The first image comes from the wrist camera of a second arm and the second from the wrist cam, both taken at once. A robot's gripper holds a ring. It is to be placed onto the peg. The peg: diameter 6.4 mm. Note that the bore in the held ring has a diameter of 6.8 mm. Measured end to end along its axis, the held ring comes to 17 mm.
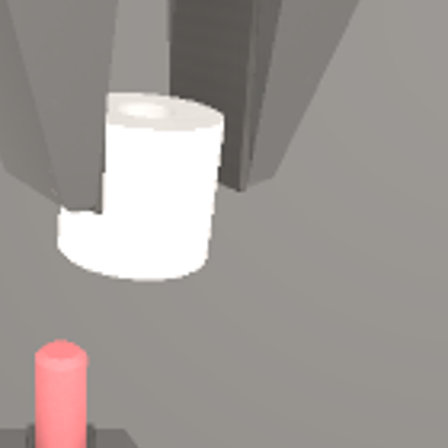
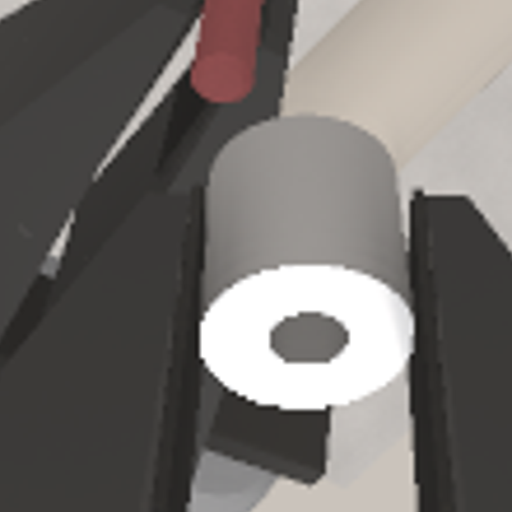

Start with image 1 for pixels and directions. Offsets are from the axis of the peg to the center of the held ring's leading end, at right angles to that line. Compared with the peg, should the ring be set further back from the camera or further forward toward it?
Further forward
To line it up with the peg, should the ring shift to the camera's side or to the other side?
the camera's side
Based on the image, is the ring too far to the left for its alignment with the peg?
No
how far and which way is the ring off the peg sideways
8.3 mm right
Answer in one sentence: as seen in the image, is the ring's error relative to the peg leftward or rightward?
Its error is rightward.
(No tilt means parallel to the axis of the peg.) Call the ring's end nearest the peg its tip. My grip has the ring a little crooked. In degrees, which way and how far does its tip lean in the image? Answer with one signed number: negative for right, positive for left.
4°
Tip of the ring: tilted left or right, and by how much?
Left by 4°
